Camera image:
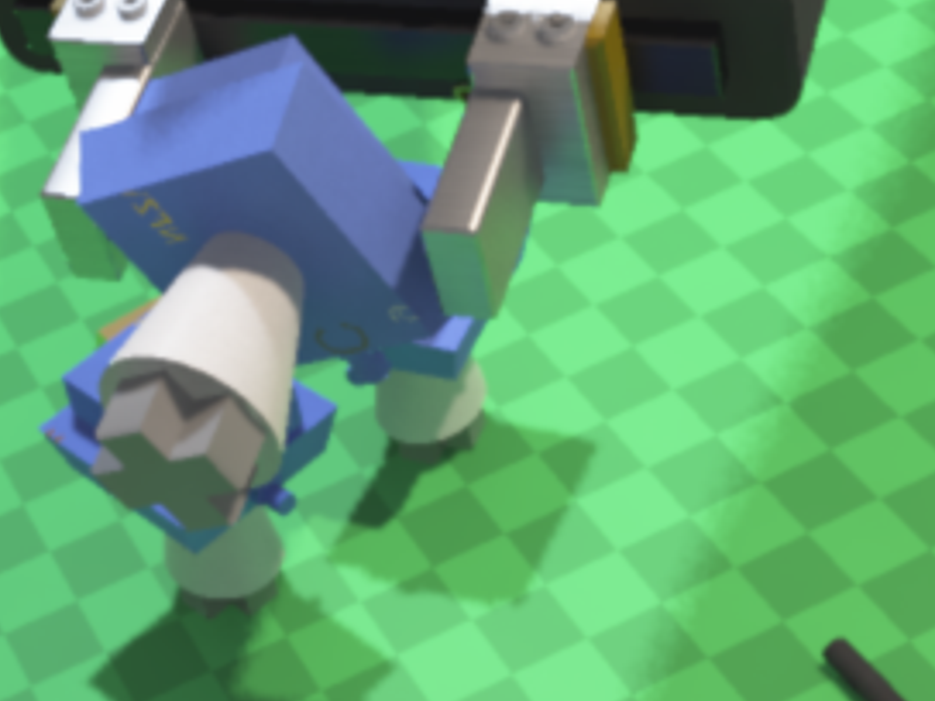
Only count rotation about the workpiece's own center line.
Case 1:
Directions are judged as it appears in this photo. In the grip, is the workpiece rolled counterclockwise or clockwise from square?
Counterclockwise
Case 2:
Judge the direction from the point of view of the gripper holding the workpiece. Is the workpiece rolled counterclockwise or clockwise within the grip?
Clockwise
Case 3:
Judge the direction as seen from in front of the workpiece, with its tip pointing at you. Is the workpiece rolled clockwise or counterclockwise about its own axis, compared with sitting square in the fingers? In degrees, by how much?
24° counterclockwise
